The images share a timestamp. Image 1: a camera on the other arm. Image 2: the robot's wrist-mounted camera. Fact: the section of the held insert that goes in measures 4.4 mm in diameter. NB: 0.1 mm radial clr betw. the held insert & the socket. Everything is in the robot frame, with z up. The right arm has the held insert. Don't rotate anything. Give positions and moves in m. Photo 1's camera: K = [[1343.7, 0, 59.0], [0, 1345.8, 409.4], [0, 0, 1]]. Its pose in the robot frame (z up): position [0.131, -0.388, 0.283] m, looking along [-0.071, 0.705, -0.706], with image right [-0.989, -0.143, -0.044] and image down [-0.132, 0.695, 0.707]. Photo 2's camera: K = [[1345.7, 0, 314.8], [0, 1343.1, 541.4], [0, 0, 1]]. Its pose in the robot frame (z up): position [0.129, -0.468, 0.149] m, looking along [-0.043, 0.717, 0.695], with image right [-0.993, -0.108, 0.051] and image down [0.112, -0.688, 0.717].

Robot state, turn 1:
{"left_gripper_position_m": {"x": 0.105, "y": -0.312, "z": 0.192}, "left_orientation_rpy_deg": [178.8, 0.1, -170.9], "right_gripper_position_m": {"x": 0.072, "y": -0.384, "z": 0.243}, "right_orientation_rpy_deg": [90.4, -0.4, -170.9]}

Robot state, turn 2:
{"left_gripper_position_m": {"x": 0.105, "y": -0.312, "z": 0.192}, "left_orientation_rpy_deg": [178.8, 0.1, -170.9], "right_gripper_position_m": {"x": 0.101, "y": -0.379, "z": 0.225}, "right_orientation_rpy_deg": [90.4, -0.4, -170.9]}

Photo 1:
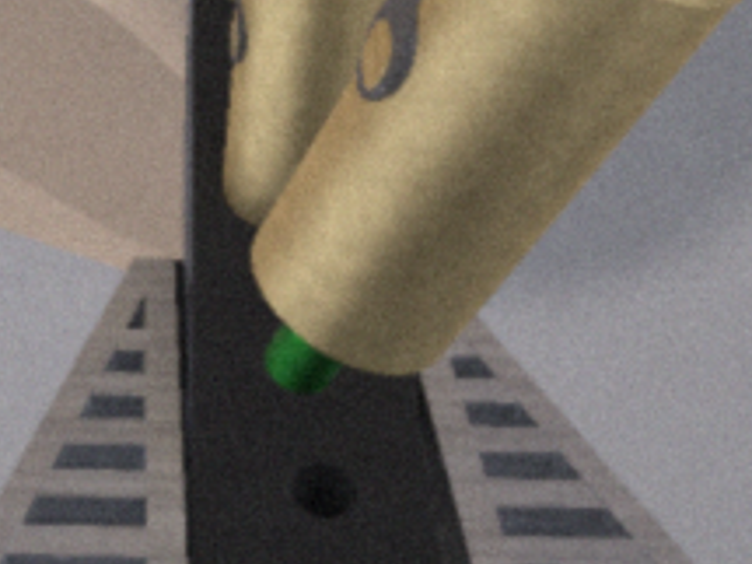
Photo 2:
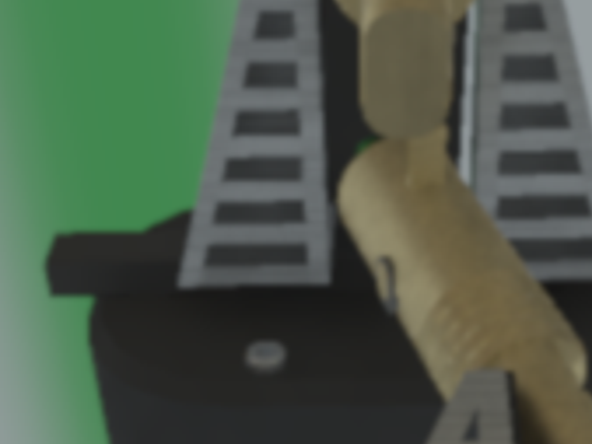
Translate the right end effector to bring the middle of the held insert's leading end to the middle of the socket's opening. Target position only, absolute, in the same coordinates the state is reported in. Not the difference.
{"x": 0.096, "y": -0.368, "z": 0.225}

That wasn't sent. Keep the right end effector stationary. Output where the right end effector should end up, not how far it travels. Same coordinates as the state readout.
{"x": 0.101, "y": -0.379, "z": 0.225}

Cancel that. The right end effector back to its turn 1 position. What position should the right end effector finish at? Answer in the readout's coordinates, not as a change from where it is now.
{"x": 0.072, "y": -0.384, "z": 0.243}
